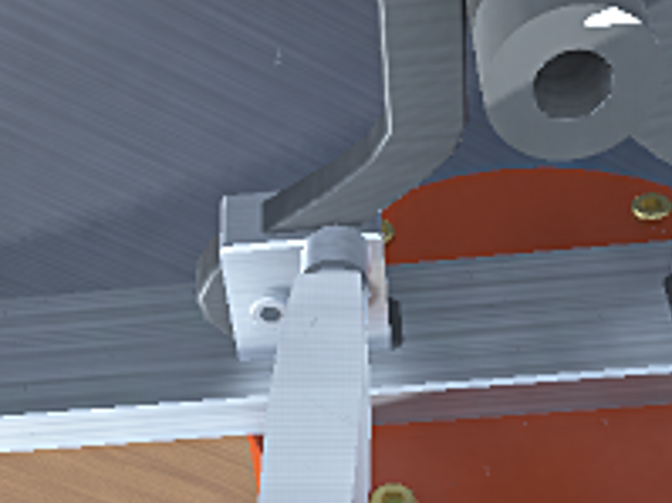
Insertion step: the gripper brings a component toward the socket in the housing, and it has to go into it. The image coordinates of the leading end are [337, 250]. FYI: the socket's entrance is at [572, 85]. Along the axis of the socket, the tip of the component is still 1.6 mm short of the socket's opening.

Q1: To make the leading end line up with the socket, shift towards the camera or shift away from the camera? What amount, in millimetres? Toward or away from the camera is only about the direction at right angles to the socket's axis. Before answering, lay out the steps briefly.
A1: Leading end at [337, 250], socket at [572, 85]
Gap along the axis ≈ 1.6 mm
Pushed straight in, it lands at [337, 239]
Its miss has a component of 112.1 px away from the camera
Scale that way ≈ 9.94 px/mm
Offset = 112.1 / 9.94 = 11.3 mm
Answer: towards, 11.3 mm
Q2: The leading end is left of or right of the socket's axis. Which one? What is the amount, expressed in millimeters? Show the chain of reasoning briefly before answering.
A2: Leading end at [337, 250], socket at [572, 85]
Gap along the axis ≈ 1.6 mm
Pushed straight in, it lands at [337, 239]
Its miss has a component of 253.4 px left
Scale that way ≈ 12.08 px/mm
Offset = 253.4 / 12.08 = 21.0 mm
Answer: left, 21.0 mm
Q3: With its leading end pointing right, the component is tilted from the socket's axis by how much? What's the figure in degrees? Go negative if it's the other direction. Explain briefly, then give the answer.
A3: Leading end at [337, 250]
20 mm back along its center line: [322, 419]
If it were straight, that would be at [342, 405]
The difference has a component of 22.7 px left
At about 12.79 px/mm, that's 22.7 / 12.79 = 1.8 mm
Its tail end leans asin(1.8 / 20) = 5° that way, so its leading end points right
Answer: 5
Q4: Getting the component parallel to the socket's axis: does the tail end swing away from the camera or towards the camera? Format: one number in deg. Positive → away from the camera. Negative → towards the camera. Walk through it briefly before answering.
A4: Leading end at [337, 250]
20 mm back along its center line: [322, 419]
If it were straight, that would be at [342, 405]
The difference has a component of 12.0 px away from the camera
At about 9.39 px/mm, that's 12.0 / 9.39 = 1.3 mm
Its tail end leans asin(1.3 / 20) = 4° that way, so its leading end points towards the camera
Answer: -4
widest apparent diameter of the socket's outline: 82 px
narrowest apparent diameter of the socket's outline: 66 px
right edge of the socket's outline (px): [612, 78]
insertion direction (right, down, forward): [0.05, -0.70, 0.71]
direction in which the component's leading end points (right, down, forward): [0.12, -0.75, 0.65]
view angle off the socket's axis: 32 degrees
